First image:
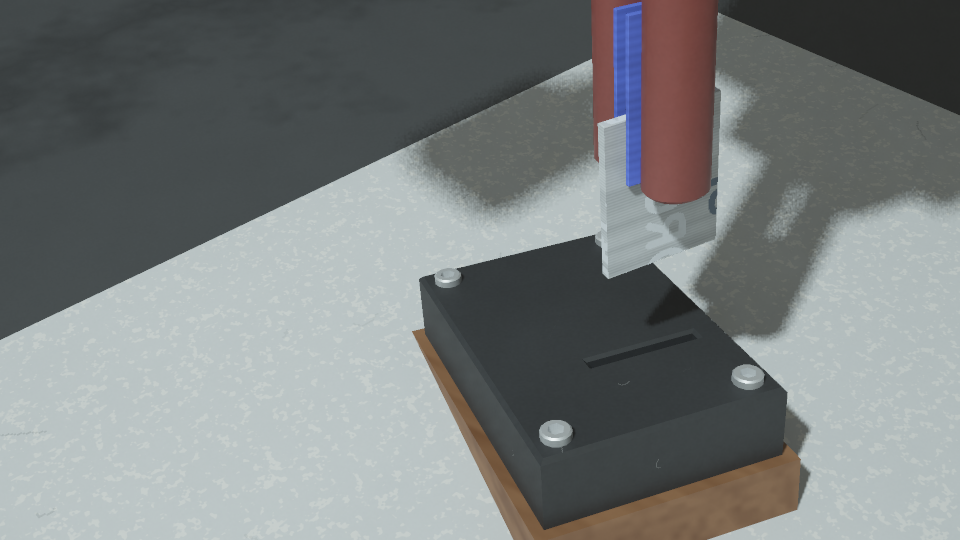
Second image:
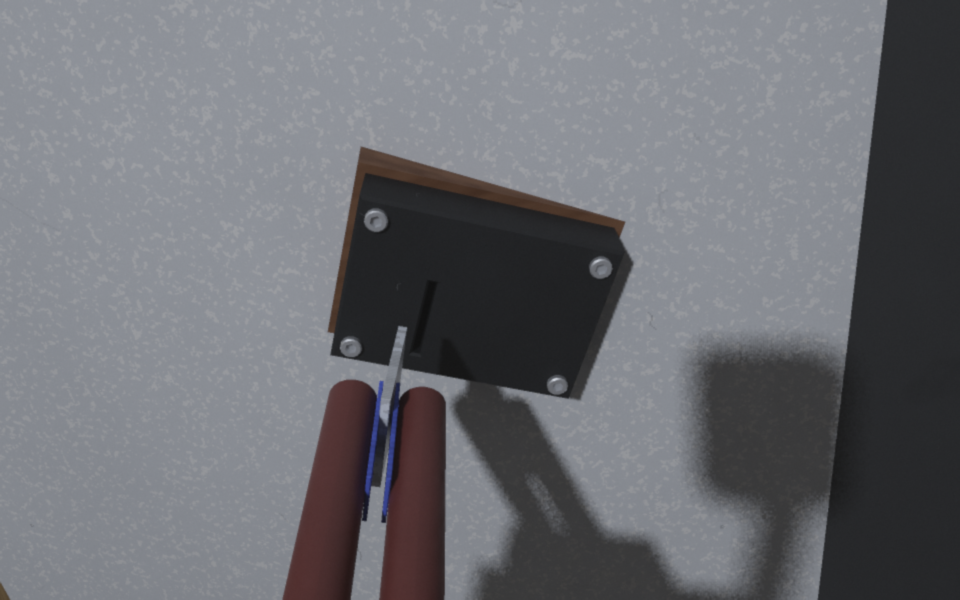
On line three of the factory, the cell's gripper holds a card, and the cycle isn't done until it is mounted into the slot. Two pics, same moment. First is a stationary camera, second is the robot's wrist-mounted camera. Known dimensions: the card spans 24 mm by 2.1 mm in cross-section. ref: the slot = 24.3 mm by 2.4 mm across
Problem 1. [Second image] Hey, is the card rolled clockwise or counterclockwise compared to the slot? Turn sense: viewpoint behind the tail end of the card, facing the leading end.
counterclockwise
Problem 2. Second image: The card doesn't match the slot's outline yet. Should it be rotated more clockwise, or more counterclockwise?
It should be rotated more clockwise.
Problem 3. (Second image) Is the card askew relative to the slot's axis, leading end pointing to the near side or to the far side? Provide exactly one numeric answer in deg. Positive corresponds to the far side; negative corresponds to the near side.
3
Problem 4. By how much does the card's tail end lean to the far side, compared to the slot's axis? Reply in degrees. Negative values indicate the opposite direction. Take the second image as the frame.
-3
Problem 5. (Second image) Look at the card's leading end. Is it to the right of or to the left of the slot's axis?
left
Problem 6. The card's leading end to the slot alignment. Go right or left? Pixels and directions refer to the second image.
right
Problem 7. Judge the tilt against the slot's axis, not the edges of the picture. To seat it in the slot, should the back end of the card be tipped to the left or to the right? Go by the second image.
right
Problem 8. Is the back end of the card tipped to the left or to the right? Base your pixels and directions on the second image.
left
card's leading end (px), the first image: (659, 256)
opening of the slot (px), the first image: (642, 348)
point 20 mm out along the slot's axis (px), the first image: (643, 264)
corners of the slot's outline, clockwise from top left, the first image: (586, 359), (692, 330), (698, 336), (591, 366)
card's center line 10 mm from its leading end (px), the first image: (660, 212)
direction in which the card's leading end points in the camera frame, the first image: [0.09, 0.81, 0.57]
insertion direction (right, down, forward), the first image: [0.07, 0.86, 0.51]
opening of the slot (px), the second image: (424, 319)
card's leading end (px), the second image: (398, 367)
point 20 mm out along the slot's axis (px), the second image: (422, 359)
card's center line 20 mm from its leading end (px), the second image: (387, 412)
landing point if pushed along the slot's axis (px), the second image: (403, 316)
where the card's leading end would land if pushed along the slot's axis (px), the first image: (658, 363)
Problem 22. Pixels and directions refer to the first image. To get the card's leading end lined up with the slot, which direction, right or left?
left
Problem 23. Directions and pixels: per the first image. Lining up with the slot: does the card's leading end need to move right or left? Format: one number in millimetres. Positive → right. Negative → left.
-3
